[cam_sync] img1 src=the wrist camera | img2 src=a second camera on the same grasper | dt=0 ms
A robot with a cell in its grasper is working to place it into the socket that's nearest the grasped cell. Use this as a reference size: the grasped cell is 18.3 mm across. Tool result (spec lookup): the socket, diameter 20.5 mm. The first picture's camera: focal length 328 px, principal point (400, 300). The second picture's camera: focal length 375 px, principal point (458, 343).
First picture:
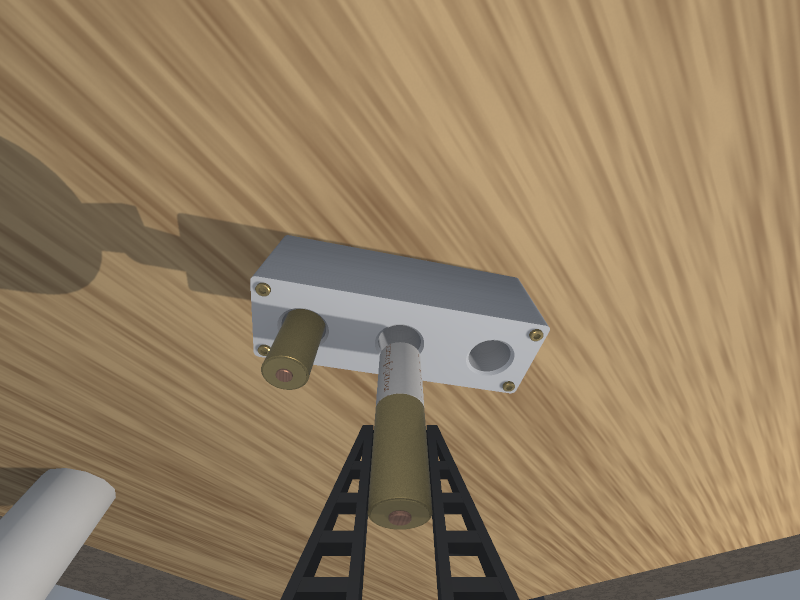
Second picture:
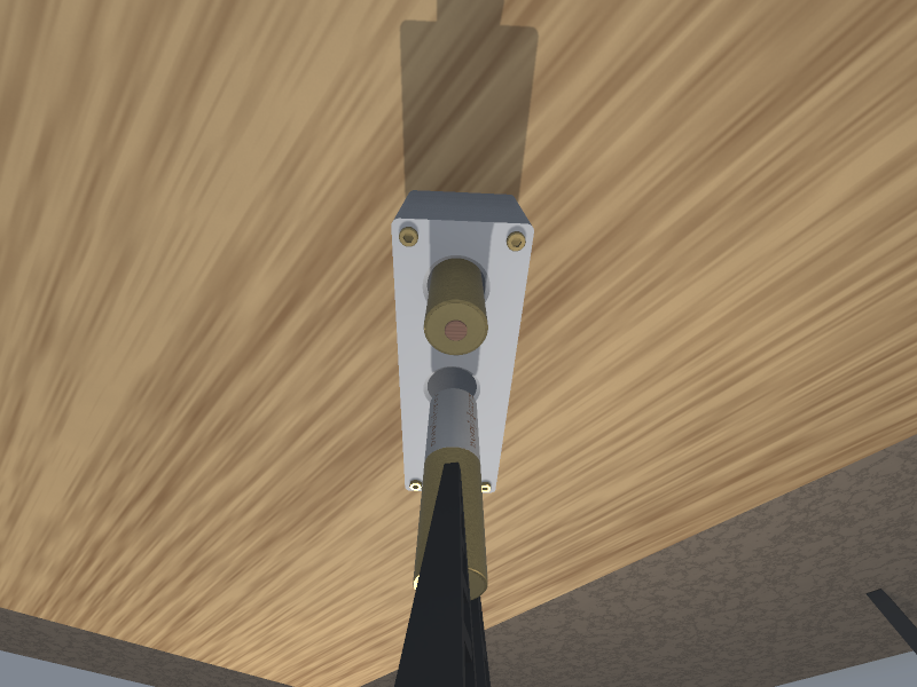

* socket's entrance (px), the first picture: (399, 344)
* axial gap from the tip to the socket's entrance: 10 mm
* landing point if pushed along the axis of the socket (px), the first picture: (400, 343)
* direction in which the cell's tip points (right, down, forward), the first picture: [0.00, -0.53, 0.85]
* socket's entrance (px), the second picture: (452, 389)
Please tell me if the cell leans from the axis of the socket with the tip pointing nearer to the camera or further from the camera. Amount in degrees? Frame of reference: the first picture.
0 deg
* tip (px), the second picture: (453, 405)
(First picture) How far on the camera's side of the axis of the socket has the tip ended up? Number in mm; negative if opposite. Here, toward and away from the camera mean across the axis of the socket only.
1
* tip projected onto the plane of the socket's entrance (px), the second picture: (453, 389)
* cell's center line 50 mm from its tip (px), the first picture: (399, 464)
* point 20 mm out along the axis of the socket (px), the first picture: (399, 374)
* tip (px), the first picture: (400, 357)
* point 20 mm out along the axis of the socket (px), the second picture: (451, 424)
